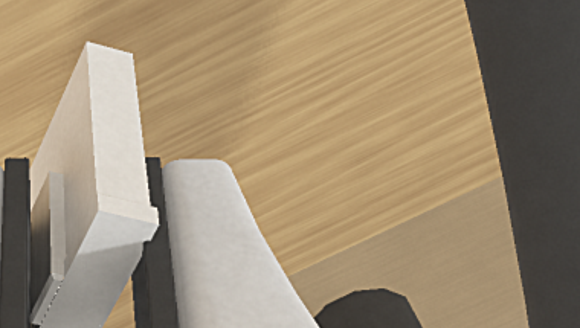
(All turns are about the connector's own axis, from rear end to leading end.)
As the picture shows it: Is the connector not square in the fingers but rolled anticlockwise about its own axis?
no

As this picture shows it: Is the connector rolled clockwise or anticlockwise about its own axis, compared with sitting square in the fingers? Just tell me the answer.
clockwise
